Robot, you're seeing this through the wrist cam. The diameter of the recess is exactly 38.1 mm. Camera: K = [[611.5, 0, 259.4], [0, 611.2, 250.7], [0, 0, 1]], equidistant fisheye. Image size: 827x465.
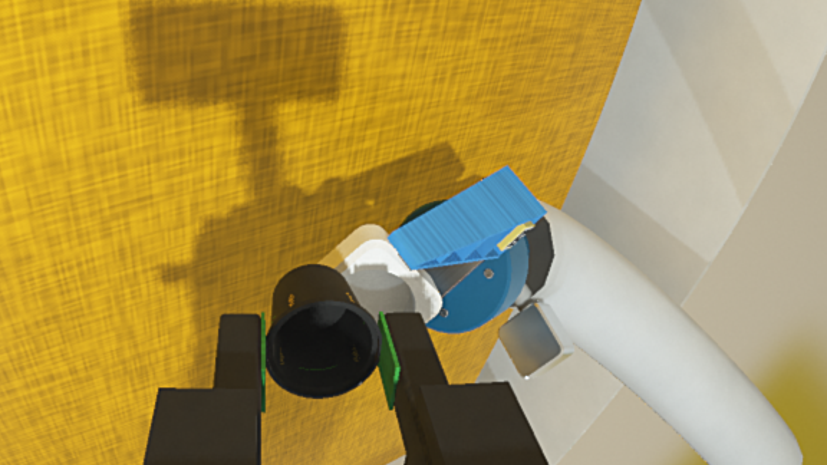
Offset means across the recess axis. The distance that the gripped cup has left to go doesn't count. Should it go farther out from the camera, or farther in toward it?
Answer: Farther out from the camera, 34 mm.

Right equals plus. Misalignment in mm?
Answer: -18 mm

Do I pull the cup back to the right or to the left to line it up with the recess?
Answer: right

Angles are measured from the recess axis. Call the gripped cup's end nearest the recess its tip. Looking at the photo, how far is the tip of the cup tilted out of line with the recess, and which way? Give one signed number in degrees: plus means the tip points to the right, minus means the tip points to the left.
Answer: -2.6°

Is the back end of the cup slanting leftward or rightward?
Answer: It slants rightward.
